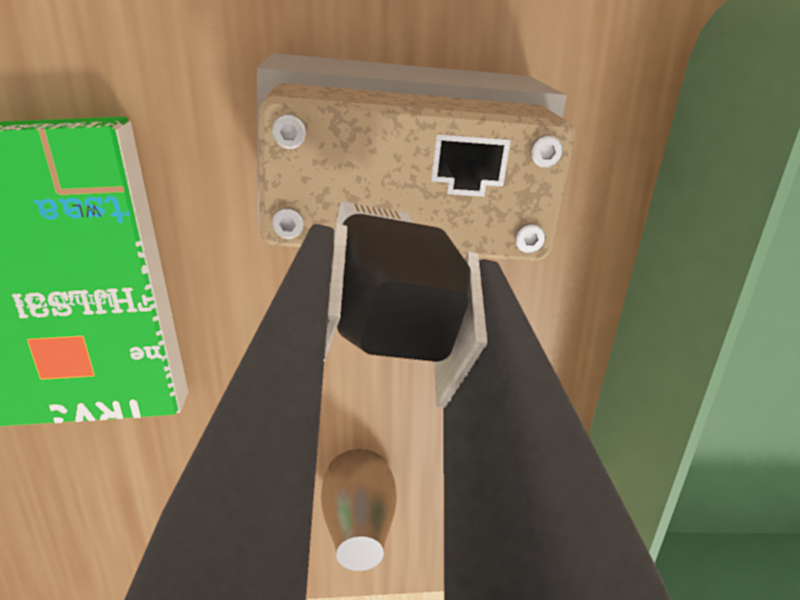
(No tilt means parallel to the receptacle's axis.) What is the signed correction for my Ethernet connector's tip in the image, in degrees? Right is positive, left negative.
7°
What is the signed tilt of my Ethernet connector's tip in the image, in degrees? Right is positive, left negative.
-7°
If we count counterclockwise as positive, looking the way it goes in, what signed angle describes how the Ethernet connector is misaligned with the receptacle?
-10°
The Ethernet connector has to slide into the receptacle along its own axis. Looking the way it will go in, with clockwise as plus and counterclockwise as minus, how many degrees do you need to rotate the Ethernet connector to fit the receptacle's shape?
-10°
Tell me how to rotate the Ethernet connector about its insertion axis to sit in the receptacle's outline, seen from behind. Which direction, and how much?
Counterclockwise, 10 degrees
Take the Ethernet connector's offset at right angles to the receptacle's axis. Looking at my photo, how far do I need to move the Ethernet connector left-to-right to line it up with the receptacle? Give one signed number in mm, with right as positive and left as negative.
+20 mm
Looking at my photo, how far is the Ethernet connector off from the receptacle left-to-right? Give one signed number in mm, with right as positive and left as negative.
-20 mm
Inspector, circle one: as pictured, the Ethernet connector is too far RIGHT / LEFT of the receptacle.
Left
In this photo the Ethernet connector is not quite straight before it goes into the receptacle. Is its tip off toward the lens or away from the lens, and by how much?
Toward the lens, 5°
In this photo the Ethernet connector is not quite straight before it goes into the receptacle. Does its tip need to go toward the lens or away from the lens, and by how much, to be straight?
Away from the lens, 5°
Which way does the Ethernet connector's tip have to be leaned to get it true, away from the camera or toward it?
Away
